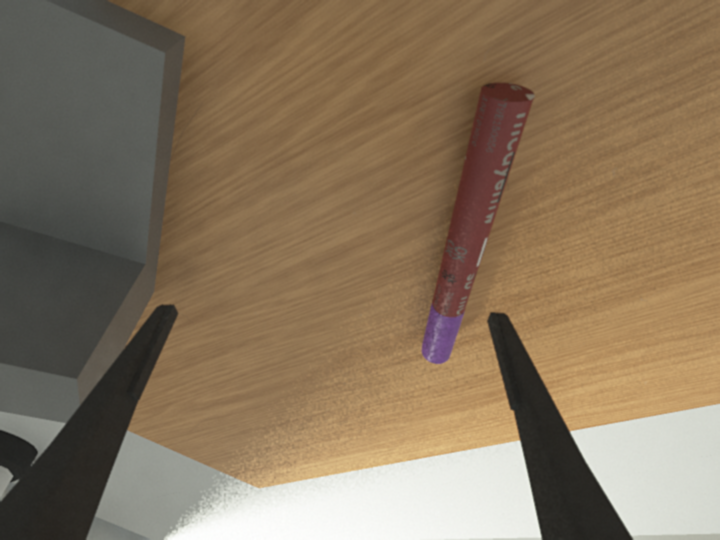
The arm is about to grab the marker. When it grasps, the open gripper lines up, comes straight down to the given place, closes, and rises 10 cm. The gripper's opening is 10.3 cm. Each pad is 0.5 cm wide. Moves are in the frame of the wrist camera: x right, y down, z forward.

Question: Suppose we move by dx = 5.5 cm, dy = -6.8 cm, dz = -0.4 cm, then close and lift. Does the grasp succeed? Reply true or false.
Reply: true

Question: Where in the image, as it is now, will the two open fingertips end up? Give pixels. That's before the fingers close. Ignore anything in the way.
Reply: (341, 98) and (664, 104)

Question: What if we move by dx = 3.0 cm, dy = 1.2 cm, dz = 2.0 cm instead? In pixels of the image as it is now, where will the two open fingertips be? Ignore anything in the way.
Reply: (278, 333) and (548, 339)

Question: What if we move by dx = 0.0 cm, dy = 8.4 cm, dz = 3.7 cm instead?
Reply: (217, 496) and (459, 503)

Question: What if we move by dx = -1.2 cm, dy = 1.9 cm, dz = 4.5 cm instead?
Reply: (197, 341) and (427, 347)

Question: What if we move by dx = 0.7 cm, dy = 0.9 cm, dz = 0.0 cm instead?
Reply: (197, 335) and (508, 343)

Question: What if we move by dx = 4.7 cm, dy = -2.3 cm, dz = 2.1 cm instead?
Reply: (325, 242) and (594, 248)
